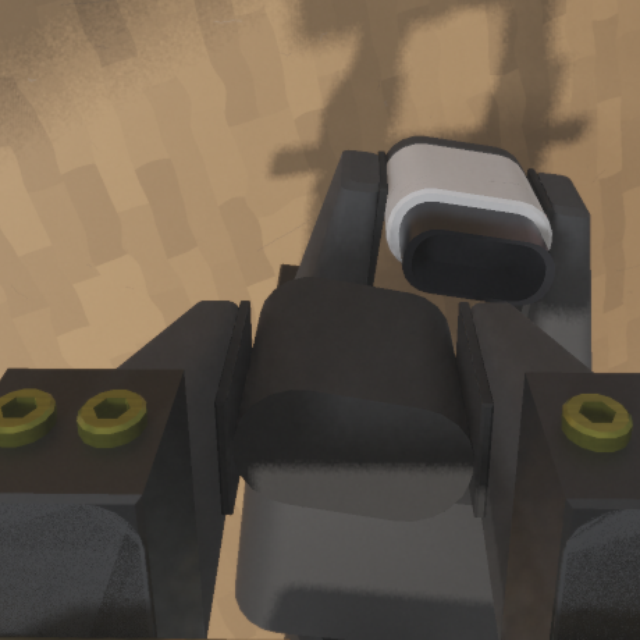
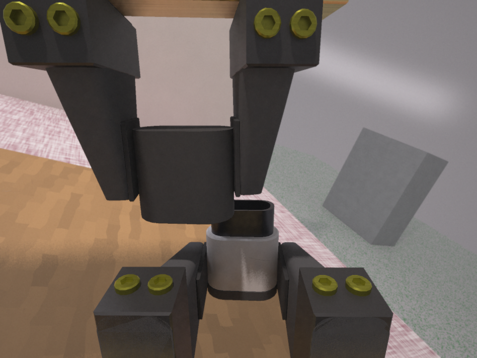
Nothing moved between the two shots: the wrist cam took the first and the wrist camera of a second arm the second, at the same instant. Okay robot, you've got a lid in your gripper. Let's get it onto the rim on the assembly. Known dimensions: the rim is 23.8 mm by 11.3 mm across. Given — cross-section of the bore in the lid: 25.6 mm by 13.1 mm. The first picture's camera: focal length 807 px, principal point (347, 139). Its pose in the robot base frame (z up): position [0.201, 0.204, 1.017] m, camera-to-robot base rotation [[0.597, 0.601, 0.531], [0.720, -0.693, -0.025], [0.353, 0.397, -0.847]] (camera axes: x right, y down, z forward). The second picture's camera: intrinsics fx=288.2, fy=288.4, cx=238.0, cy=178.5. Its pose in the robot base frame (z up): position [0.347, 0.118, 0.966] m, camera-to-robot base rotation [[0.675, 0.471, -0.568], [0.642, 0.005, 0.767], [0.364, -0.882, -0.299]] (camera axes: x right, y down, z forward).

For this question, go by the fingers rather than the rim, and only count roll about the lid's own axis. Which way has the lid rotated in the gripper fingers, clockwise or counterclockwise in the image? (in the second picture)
Clockwise

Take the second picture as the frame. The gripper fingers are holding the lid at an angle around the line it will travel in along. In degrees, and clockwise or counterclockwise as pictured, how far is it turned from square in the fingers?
11 degrees, clockwise

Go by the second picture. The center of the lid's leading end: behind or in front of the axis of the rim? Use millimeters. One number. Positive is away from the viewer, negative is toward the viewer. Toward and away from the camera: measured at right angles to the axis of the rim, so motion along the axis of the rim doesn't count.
-11.0

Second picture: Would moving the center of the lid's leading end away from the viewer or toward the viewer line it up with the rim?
away

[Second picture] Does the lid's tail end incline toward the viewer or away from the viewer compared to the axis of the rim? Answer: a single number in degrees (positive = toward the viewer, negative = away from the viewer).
0

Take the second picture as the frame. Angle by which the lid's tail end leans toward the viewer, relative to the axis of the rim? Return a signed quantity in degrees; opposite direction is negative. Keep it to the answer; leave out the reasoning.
0

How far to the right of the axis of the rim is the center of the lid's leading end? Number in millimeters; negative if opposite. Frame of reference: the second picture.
-18.9

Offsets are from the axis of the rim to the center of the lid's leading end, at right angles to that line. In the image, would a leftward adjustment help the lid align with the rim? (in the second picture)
No

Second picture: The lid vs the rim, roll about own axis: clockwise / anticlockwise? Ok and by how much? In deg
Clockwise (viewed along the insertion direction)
2° clockwise
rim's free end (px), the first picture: (478, 268)
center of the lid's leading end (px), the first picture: (354, 332)
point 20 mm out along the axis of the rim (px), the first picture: (500, 343)
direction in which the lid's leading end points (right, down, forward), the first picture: [0.01, -0.34, 0.94]
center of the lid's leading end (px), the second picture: (188, 213)
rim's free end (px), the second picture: (242, 204)
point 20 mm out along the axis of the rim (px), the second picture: (242, 152)
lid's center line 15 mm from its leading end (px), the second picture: (185, 168)
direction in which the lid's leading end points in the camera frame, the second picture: [0.01, 0.96, 0.27]
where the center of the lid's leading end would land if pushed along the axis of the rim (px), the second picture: (188, 218)
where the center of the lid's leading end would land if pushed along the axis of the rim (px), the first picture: (354, 325)
